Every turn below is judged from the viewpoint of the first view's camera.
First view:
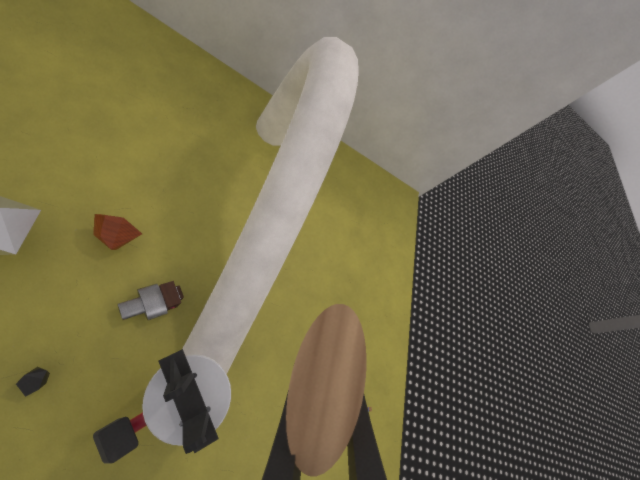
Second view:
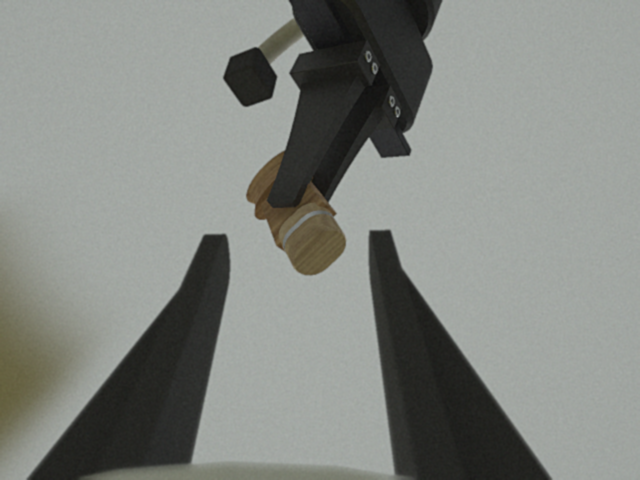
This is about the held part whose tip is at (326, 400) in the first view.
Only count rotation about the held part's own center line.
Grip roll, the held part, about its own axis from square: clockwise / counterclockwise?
clockwise

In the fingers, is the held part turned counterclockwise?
no
